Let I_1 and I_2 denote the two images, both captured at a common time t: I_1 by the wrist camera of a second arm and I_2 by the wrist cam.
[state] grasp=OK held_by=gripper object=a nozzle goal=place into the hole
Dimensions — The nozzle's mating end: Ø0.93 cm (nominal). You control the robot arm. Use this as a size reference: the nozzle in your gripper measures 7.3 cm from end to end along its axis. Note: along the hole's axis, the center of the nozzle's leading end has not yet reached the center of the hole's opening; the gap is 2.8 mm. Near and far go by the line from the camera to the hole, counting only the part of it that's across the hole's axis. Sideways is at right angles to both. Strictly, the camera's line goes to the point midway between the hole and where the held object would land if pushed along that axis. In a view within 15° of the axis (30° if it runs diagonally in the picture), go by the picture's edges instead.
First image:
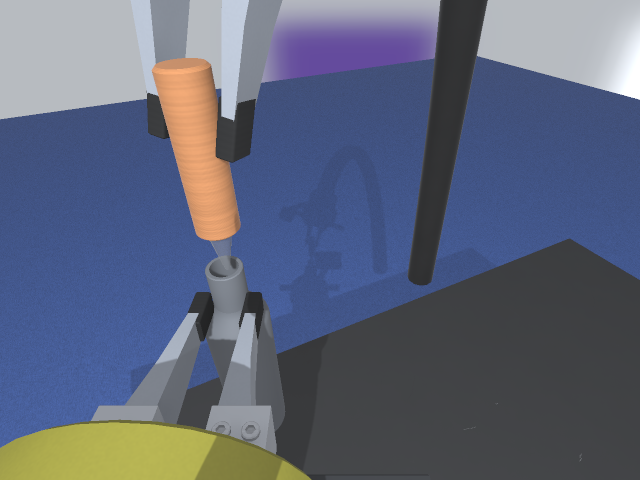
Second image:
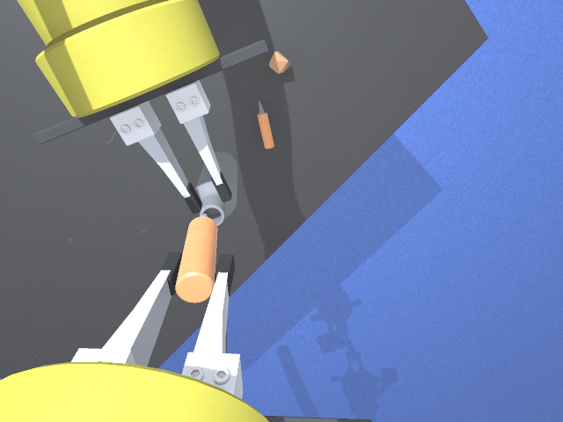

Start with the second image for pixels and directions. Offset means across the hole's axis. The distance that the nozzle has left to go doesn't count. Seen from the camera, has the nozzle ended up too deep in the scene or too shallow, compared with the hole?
Too shallow
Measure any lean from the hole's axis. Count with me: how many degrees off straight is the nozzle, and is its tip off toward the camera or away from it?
2 degrees, toward the camera.
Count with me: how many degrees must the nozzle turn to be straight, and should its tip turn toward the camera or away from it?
2 degrees, away from the camera.
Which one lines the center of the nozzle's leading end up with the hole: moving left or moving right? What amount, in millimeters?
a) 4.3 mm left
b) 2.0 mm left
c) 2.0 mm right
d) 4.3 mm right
d
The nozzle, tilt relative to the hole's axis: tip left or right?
Left
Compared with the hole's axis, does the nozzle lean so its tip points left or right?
Left
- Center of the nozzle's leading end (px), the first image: [227, 268]
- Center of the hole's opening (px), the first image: [224, 267]
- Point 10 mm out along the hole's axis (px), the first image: [219, 247]
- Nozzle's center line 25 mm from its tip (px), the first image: [215, 213]
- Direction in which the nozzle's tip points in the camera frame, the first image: [0.02, 0.80, 0.60]
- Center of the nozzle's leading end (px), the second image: [205, 214]
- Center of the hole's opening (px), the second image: [212, 216]
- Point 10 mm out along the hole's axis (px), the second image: [210, 223]
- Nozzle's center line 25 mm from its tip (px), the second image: [202, 234]
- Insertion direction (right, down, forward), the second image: [-0.13, -0.38, 0.91]
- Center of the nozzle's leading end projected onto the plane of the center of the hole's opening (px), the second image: [205, 213]
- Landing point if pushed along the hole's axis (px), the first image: [228, 273]
